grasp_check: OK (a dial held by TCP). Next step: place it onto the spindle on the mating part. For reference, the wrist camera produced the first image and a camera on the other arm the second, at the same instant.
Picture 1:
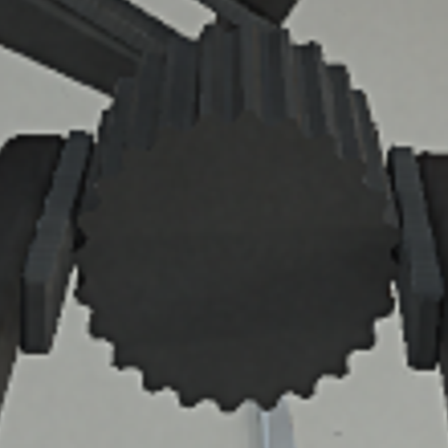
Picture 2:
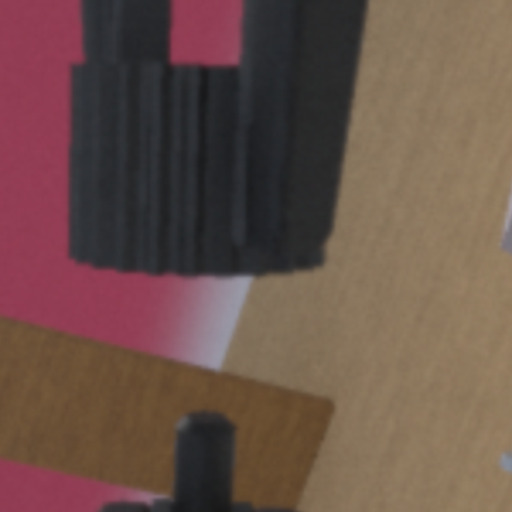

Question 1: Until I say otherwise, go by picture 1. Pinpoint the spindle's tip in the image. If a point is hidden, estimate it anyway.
(235, 96)
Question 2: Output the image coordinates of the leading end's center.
(237, 154)
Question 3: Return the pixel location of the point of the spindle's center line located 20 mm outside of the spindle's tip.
(229, 185)
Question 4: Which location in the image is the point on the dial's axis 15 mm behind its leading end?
(238, 235)
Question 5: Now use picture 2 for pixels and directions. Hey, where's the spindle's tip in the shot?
(206, 416)
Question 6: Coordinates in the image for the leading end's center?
(196, 258)
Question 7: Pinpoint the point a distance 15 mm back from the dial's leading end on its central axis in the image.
(200, 114)
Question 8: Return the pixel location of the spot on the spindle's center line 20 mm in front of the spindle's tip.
(214, 230)
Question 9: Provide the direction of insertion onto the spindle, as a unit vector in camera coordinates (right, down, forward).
[-0.04, 0.99, 0.12]
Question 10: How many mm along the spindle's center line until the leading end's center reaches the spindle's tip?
17.1 mm
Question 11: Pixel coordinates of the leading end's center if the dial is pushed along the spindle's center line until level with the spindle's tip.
(190, 416)
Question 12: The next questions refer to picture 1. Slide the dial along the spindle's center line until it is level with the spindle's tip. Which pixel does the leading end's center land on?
(241, 82)
